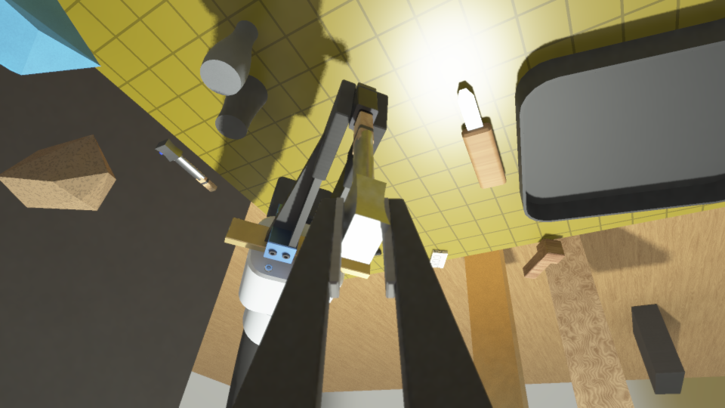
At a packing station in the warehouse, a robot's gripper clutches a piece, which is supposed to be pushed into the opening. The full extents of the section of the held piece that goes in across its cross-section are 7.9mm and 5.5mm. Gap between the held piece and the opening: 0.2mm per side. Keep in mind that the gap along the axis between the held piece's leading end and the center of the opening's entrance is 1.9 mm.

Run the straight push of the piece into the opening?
Yes. It's lined up and straight, so guide it straight in.
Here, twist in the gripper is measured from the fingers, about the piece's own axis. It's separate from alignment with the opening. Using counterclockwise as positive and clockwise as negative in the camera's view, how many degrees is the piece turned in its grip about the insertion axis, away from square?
-20°
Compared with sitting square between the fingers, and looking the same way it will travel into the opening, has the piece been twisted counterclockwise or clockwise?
clockwise
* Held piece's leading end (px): (363, 121)
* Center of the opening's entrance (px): (363, 119)
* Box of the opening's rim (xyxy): [352, 108, 373, 131]
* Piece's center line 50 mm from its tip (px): (362, 194)
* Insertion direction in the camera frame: [0.00, -0.60, 0.80]
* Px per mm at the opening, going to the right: 2.5
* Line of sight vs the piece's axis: 24 deg
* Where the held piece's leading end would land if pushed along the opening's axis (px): (363, 119)
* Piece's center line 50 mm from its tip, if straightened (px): (363, 195)
